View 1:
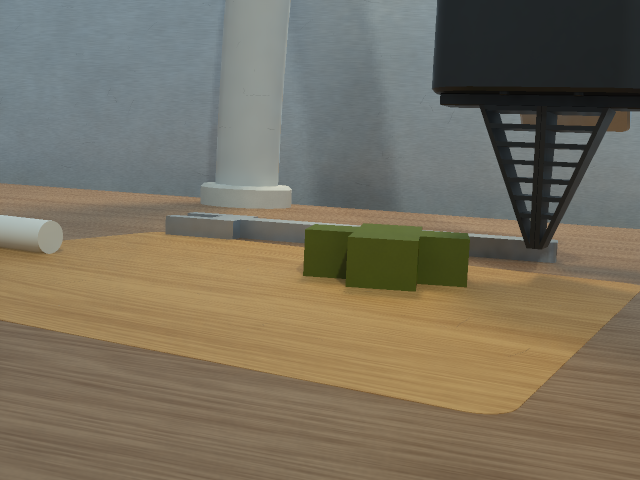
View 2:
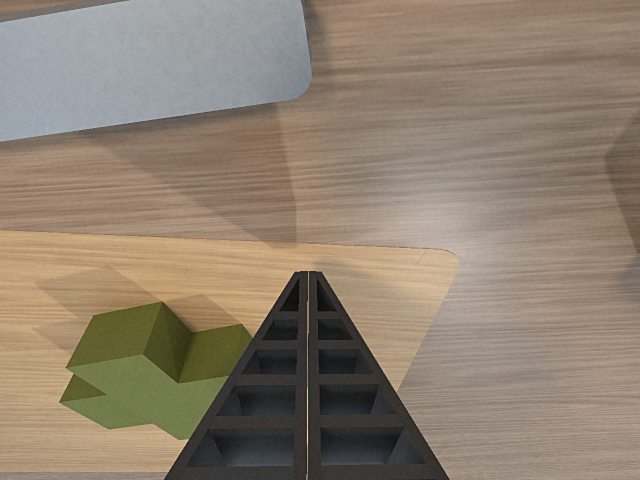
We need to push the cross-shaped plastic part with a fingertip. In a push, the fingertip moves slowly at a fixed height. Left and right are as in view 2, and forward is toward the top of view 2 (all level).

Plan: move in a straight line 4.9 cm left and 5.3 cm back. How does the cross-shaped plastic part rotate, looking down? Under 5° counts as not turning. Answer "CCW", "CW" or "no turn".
CW
